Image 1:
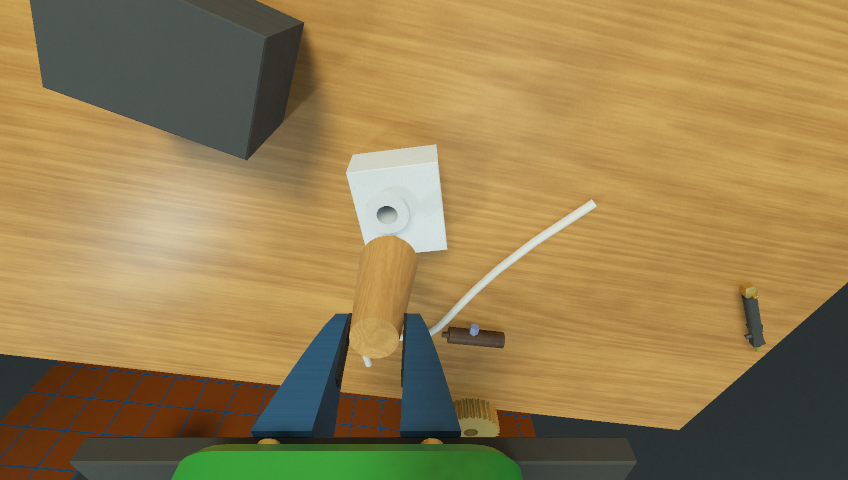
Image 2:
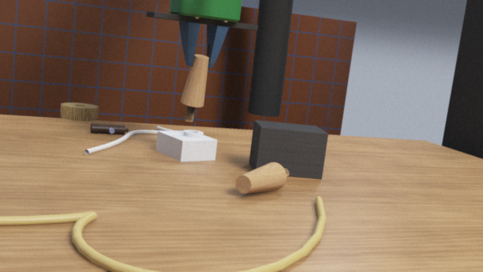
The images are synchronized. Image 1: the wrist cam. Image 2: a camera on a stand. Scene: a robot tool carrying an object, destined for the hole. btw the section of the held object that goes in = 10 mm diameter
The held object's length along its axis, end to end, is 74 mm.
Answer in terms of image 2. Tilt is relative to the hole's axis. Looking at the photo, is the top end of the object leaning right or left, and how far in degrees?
Right, 6°
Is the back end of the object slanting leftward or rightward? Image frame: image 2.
It slants rightward.
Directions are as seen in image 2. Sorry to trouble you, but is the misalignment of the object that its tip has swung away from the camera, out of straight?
Yes
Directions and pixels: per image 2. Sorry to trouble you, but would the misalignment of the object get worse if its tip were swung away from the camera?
Yes
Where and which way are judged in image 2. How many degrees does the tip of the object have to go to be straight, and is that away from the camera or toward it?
10°, toward the camera
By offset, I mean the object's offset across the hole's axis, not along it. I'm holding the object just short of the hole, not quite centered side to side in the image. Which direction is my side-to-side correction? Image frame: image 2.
Rightward.
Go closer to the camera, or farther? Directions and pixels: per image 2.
Closer.
